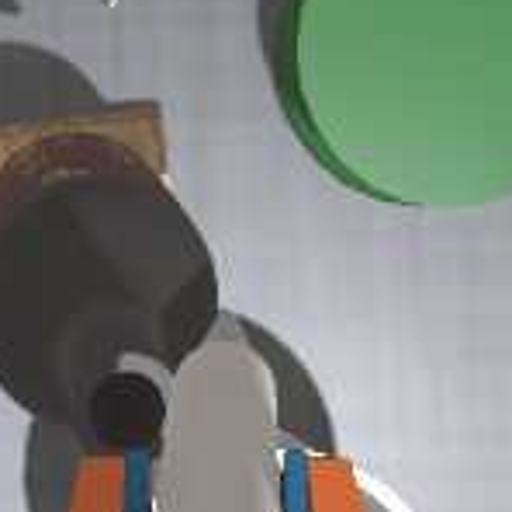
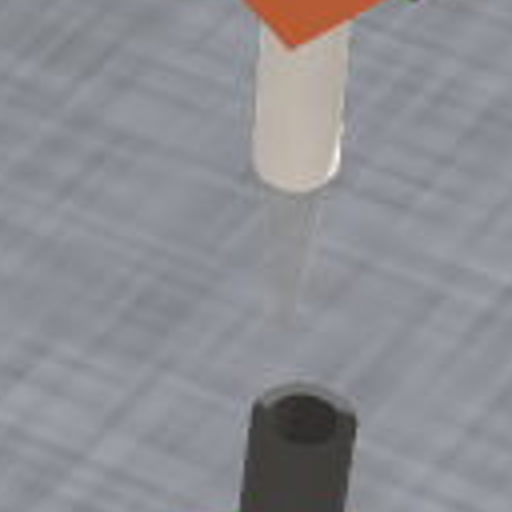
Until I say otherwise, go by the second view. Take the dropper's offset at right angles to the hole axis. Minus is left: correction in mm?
4 mm

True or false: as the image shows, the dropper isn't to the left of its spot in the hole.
False

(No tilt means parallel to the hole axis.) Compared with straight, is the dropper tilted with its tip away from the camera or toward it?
It's tilted with its tip away from the camera.

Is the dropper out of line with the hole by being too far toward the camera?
No

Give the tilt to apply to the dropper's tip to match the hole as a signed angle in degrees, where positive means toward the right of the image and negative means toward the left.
-2.1°

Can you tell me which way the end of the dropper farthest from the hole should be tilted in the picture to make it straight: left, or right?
Right

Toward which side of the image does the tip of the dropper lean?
Right
